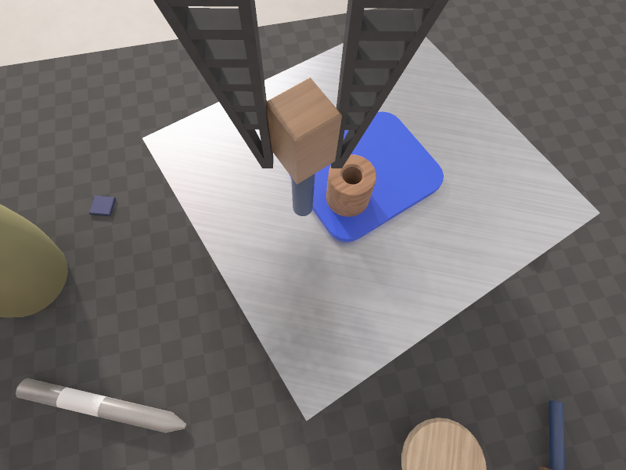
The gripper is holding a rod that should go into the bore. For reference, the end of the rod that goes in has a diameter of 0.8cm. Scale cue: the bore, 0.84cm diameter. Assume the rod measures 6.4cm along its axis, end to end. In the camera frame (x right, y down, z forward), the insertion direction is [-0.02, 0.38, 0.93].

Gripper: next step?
Swing the rod's top 3 deg farther from the camera, pivoting on its tip. Move the rod 18.6 mm right and 17.9 mm farther from the camera. Then push it straight in.

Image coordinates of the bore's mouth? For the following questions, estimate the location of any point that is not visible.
(352, 174)

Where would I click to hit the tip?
(302, 207)

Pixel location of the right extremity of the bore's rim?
(362, 175)

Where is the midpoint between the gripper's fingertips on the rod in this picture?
(302, 162)

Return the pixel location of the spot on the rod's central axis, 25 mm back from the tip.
(302, 178)

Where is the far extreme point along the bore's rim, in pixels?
(353, 165)

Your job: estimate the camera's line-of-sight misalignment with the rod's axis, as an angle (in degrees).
23

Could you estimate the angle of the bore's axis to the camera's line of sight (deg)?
31

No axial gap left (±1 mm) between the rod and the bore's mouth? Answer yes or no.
Yes

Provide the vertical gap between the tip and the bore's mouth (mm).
0.3

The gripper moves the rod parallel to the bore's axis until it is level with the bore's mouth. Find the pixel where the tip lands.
(302, 207)

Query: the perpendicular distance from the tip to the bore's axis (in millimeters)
25.8
